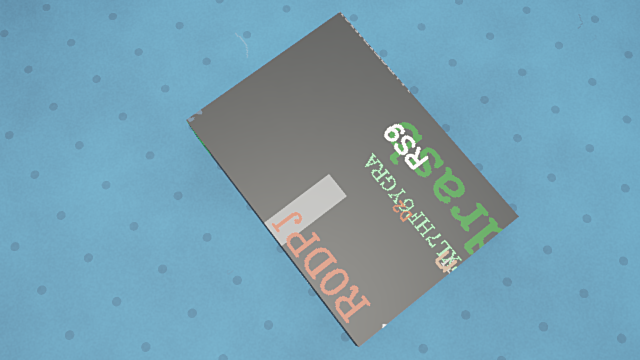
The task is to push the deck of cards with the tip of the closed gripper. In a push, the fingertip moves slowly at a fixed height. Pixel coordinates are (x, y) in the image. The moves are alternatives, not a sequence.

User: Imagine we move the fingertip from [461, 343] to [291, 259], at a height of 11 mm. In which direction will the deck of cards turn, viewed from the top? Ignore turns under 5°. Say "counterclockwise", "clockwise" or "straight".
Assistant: clockwise

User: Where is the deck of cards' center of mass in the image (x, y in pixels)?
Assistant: [347, 174]

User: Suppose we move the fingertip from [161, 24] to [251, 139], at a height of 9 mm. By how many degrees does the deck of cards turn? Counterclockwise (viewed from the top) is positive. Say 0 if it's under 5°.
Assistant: 19

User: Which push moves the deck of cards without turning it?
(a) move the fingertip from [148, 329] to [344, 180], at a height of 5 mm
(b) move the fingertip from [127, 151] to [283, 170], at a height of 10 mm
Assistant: (a)
